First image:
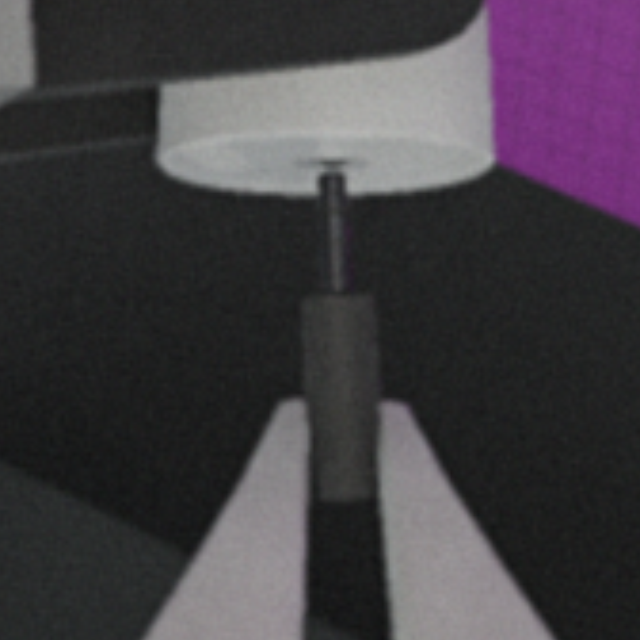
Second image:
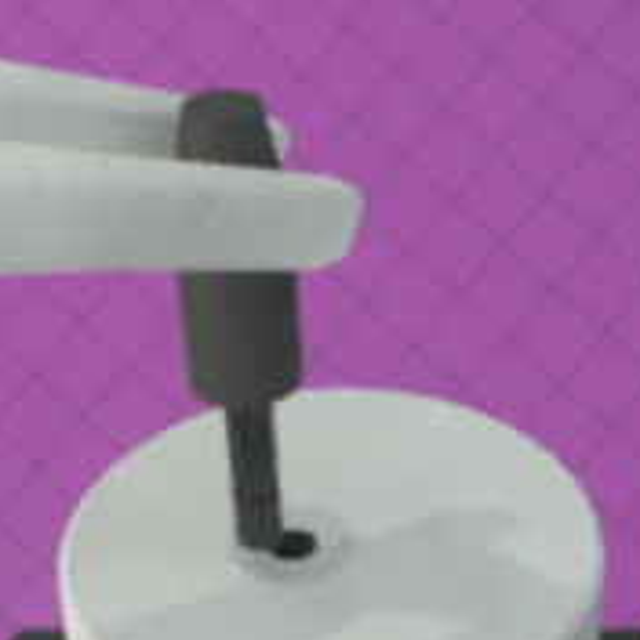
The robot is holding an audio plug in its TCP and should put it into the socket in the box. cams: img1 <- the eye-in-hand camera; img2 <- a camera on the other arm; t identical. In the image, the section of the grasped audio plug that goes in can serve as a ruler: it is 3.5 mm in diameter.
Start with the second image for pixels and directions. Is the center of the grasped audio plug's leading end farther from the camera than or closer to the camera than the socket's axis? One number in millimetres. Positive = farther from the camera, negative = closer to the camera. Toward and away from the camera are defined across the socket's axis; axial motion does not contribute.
-1.3

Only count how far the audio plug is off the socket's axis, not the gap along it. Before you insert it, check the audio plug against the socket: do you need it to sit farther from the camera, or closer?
Farther
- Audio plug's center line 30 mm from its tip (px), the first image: [345, 452]
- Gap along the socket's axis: 1.5 mm
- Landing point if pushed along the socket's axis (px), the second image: [261, 558]

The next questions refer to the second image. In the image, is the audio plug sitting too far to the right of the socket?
No
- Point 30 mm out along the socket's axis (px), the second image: [273, 187]
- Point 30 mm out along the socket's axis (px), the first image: [332, 437]
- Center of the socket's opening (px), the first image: [332, 163]
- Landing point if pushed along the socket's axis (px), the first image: [331, 159]

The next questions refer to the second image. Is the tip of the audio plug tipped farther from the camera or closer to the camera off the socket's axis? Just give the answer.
Closer

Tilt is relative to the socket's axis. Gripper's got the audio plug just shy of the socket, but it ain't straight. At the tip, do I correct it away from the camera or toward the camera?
Away
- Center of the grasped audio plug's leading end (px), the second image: [260, 542]
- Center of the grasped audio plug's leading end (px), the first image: [331, 172]
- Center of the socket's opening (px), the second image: [292, 545]
